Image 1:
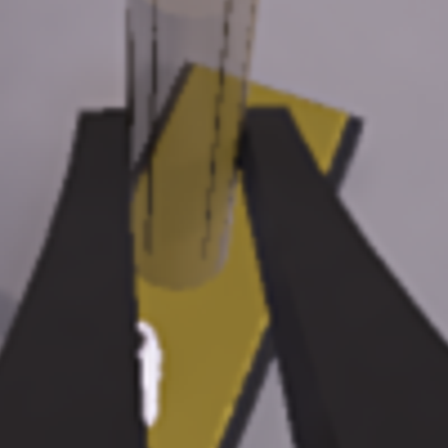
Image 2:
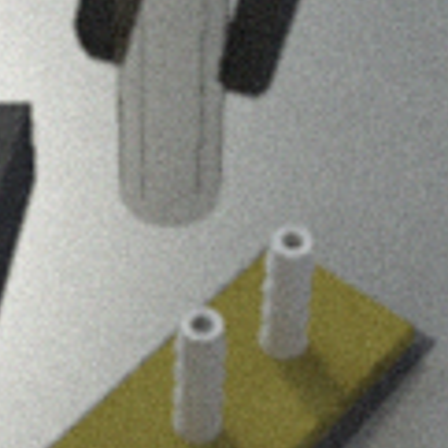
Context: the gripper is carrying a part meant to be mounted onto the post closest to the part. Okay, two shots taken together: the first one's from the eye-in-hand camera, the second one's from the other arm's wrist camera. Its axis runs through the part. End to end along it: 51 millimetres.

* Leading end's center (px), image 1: (176, 245)
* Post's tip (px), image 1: (134, 339)
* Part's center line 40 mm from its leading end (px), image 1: (190, 39)
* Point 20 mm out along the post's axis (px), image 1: (136, 263)
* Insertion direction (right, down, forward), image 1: [0.01, 0.54, 0.84]
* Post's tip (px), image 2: (201, 324)
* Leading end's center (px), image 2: (169, 190)
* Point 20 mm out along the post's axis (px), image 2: (205, 220)
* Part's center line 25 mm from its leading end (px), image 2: (172, 36)
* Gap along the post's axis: 24.0 mm
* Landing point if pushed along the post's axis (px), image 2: (167, 316)
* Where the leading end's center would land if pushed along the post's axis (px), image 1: (170, 337)
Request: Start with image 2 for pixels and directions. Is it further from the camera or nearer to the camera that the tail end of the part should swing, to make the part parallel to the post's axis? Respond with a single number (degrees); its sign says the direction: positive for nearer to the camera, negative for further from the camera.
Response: 0
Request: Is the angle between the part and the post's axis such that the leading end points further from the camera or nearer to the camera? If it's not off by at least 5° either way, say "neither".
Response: neither
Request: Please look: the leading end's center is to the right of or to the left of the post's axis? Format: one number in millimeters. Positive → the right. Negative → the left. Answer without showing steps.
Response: -4.5
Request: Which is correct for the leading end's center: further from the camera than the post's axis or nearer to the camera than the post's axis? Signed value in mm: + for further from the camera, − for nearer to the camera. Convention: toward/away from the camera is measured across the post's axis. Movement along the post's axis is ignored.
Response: 1.2
